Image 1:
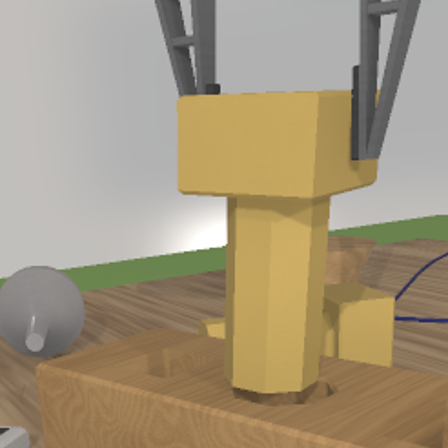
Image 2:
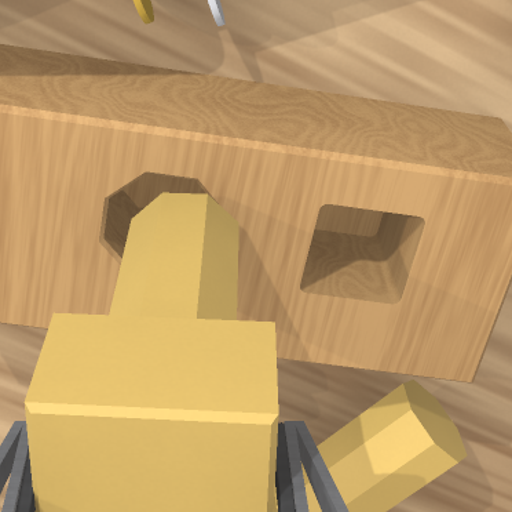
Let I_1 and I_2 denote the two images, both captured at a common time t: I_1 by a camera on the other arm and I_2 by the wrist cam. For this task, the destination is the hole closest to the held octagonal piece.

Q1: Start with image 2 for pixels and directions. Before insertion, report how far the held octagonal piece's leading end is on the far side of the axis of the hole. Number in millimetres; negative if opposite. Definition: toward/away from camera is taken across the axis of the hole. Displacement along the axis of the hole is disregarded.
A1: 1.6
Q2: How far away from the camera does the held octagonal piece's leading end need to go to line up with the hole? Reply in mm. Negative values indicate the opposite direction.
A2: -1.6
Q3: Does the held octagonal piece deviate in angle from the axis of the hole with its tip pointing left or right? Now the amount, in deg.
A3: 4 deg right
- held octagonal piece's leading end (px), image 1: x=270, y=377
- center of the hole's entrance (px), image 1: x=283, y=388
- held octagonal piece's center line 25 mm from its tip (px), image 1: x=274, y=285
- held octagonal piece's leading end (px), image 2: x=185, y=240
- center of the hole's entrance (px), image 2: x=162, y=228
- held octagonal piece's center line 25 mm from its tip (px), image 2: x=176, y=312
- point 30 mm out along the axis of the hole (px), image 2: x=158, y=316
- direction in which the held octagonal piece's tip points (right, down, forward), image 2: [0.06, -0.41, 0.91]
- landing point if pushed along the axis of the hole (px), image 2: x=185, y=235
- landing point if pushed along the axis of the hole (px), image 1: x=270, y=383
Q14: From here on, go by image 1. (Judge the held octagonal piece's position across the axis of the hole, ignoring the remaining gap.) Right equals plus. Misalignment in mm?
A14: -3.5 mm
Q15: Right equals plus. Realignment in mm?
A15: 3.5 mm
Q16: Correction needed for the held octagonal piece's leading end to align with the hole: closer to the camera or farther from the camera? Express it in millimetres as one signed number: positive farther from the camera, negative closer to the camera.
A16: -3.8
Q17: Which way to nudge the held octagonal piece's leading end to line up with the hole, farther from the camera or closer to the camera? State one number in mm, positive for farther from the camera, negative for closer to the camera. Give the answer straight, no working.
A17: -3.8
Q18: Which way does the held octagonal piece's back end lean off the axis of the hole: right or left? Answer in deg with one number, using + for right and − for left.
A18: 3
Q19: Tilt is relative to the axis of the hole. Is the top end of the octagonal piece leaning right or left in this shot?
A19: Right.
